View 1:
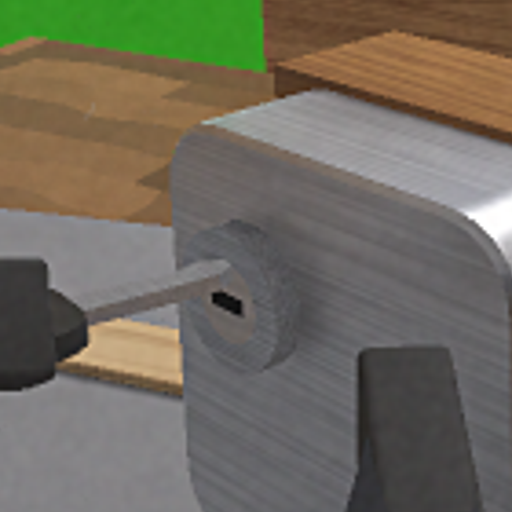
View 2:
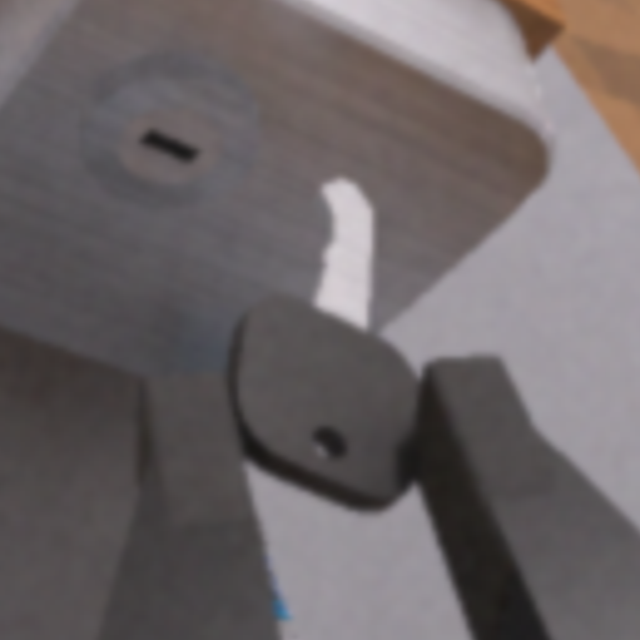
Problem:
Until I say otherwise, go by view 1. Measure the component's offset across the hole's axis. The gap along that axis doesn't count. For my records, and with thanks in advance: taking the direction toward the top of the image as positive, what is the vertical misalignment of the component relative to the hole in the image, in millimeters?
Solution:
+4.2 mm

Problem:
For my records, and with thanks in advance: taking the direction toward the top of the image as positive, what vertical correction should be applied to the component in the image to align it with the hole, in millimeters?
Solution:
-4.2 mm

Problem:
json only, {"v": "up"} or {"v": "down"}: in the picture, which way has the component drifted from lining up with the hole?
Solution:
{"v": "up"}

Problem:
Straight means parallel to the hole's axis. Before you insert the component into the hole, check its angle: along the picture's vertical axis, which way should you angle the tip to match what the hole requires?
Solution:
Up

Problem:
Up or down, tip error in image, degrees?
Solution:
Down 5°

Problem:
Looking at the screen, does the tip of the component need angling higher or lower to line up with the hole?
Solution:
Higher

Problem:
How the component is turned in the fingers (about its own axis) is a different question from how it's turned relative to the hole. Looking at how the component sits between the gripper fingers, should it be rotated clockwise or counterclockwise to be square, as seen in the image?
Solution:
Counterclockwise

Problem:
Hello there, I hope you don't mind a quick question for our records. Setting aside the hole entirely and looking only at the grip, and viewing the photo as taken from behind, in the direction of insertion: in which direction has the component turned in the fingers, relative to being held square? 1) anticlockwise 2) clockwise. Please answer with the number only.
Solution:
2

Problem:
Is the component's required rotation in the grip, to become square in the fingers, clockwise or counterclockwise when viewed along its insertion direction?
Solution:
Counterclockwise

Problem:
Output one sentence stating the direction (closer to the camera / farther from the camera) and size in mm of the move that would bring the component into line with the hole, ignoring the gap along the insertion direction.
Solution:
Move it 20.0 mm farther from the camera.

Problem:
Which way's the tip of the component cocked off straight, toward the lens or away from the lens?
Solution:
Toward

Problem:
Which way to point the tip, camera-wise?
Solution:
Away from the camera.
